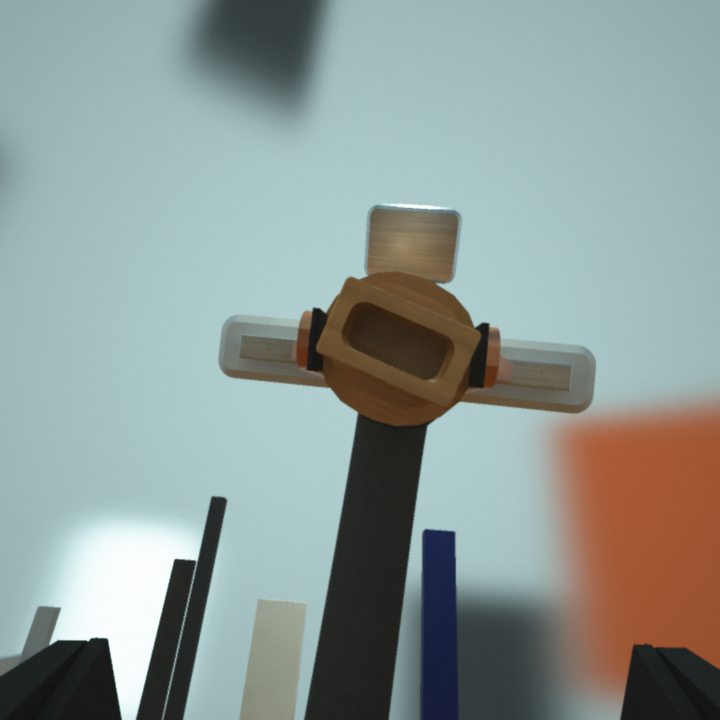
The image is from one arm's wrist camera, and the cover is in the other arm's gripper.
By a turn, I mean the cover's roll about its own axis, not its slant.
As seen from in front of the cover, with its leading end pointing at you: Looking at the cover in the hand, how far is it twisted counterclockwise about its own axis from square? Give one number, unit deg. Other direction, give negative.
-18
